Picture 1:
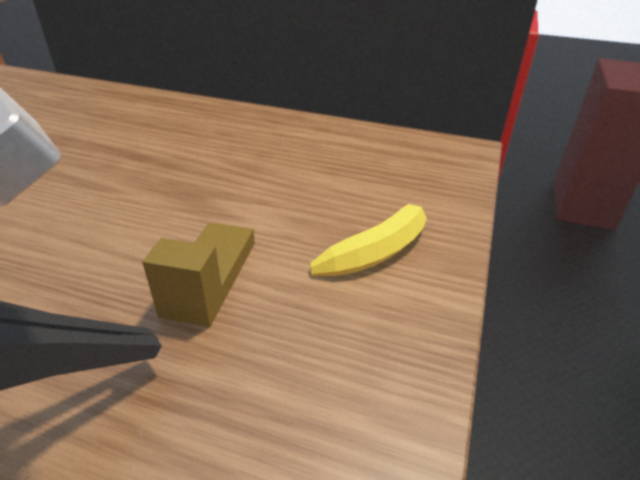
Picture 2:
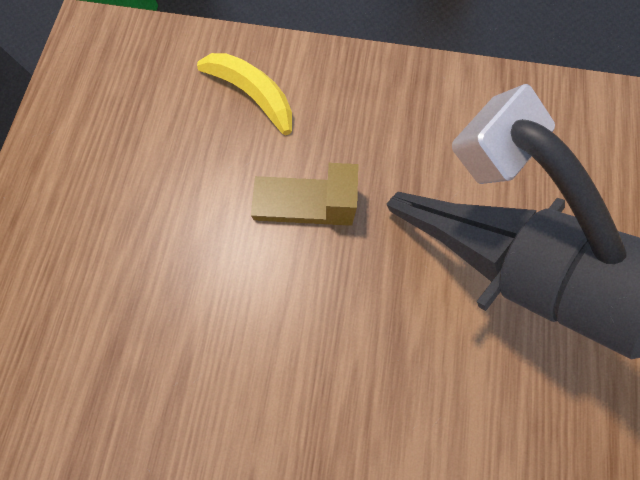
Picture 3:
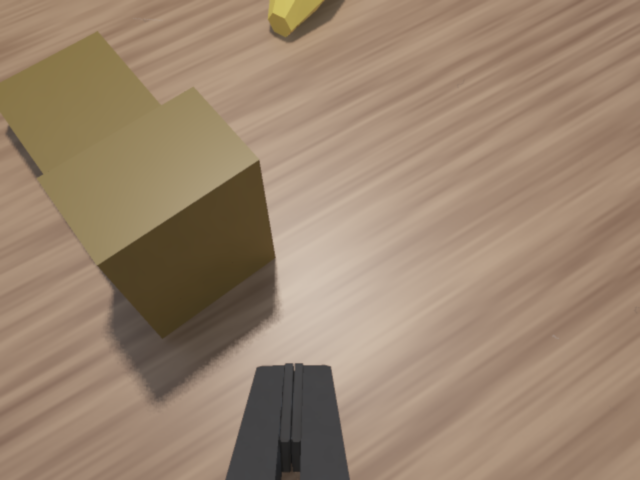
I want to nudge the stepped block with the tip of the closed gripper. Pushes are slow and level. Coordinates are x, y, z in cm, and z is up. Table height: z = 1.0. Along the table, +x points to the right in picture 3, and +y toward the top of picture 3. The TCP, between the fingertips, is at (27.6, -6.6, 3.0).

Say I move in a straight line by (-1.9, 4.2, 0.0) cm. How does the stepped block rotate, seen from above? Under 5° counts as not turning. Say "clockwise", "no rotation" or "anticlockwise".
anticlockwise
